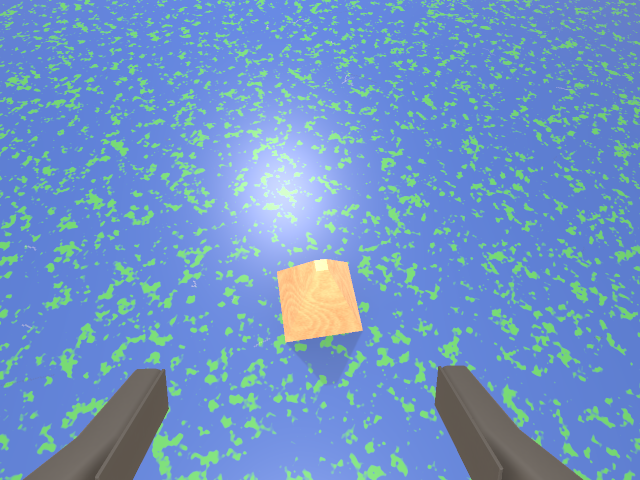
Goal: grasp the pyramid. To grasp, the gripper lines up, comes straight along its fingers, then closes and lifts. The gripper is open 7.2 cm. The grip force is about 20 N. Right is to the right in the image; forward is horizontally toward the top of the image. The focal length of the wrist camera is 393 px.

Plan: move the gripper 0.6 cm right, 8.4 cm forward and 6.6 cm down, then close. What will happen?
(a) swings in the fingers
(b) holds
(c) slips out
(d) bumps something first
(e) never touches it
c

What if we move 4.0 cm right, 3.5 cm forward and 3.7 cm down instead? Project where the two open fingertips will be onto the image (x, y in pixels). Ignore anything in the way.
(314, 314) and (493, 313)

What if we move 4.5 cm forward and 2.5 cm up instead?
(172, 194) and (437, 196)

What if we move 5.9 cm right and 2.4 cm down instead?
(373, 404) and (591, 401)

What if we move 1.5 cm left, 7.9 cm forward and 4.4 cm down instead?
(196, 226) and (351, 227)

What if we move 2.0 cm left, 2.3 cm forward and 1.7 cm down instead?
(134, 323) and (351, 322)

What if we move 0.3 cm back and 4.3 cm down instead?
(201, 422) and (403, 418)
